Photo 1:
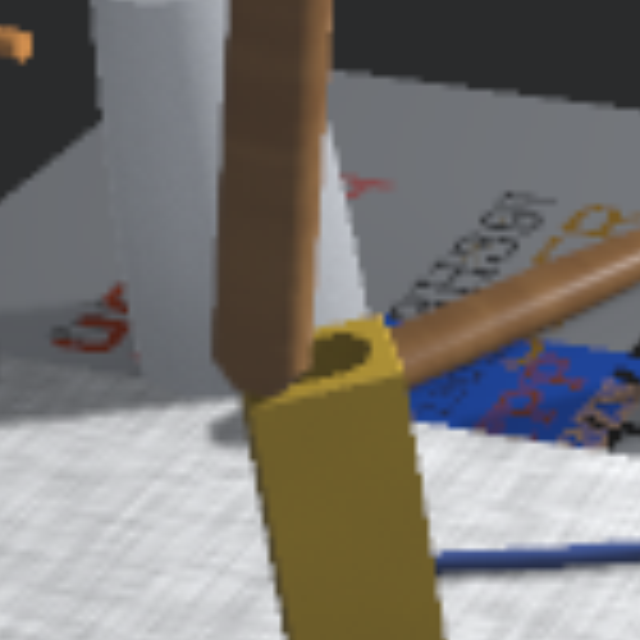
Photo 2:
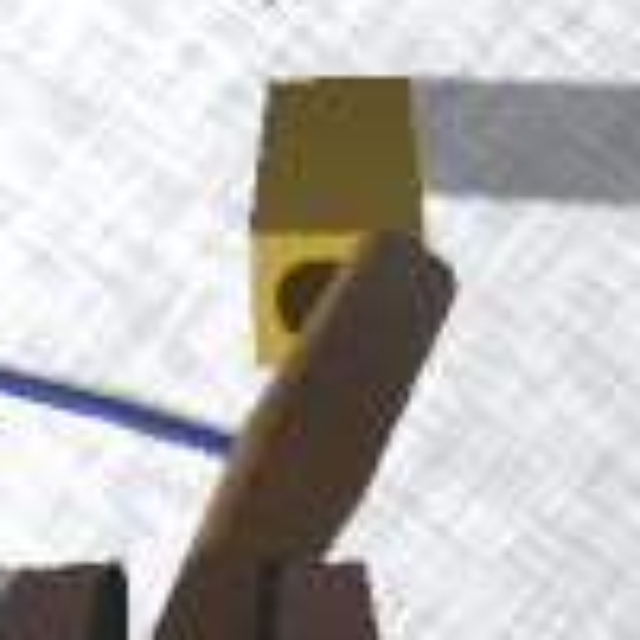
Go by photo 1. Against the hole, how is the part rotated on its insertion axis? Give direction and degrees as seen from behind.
Clockwise 31.2°
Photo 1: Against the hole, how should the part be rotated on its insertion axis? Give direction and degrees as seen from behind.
Anticlockwise 31.2°
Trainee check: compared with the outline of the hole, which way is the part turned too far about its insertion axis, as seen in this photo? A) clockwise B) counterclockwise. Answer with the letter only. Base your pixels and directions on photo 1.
A
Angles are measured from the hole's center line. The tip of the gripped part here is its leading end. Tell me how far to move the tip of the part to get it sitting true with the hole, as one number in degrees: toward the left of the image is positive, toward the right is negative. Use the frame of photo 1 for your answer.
-11.3°
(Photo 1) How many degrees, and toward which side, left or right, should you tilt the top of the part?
11.3 degrees, left
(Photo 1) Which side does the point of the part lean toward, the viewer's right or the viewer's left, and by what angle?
The viewer's left, 11.3°
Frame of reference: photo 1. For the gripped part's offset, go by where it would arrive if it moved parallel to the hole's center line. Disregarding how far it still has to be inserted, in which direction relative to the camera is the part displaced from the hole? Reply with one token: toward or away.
toward
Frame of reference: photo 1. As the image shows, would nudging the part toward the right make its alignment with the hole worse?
No
